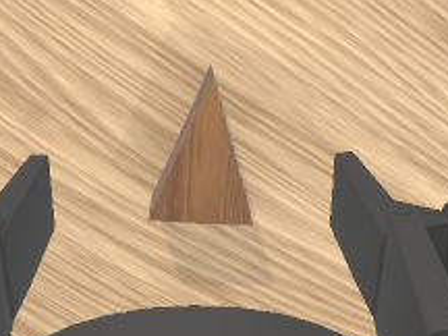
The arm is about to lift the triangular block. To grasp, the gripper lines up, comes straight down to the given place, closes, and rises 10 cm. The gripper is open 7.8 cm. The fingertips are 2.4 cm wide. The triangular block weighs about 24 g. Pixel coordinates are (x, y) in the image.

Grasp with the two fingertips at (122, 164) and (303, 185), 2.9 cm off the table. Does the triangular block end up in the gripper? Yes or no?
No
